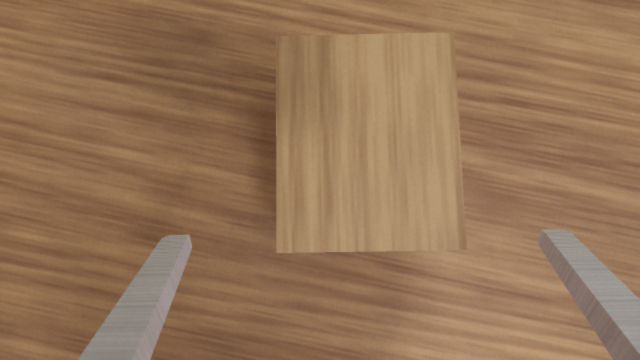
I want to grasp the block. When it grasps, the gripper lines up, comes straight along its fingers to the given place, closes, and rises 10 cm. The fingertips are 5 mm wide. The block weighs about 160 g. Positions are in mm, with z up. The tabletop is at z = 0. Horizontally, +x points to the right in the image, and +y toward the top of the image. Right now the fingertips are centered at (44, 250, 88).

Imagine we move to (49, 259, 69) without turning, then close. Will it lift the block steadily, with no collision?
Yes.

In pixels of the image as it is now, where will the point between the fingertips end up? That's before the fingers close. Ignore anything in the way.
(374, 206)

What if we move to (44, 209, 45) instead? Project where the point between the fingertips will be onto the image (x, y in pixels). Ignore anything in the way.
(353, 352)

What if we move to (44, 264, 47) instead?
(352, 194)
